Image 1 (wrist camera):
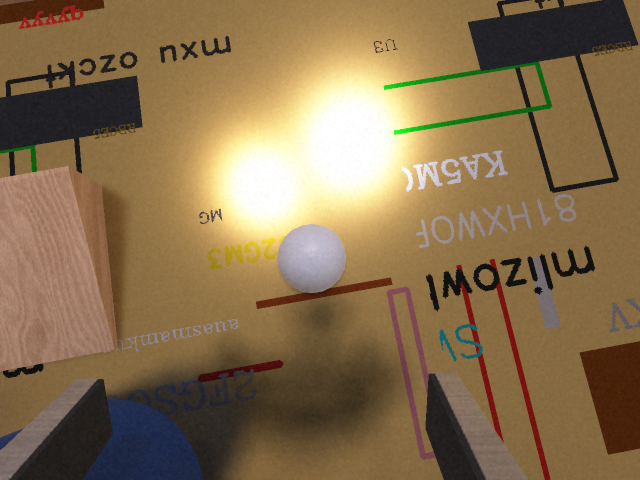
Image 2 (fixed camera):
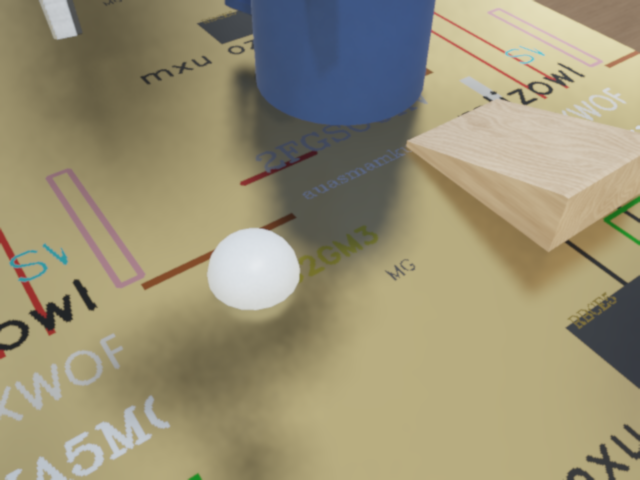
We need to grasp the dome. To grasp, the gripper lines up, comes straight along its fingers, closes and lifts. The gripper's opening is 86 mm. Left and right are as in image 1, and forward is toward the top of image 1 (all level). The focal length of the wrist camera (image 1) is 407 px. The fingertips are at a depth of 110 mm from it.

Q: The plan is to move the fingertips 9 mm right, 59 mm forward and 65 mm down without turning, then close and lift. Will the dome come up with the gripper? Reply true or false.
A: false

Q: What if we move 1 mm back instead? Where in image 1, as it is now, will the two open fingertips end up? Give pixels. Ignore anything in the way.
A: [108, 410] and [426, 405]

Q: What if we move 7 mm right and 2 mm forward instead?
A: [134, 397] and [451, 392]

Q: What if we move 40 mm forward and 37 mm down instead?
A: [168, 272] and [395, 268]
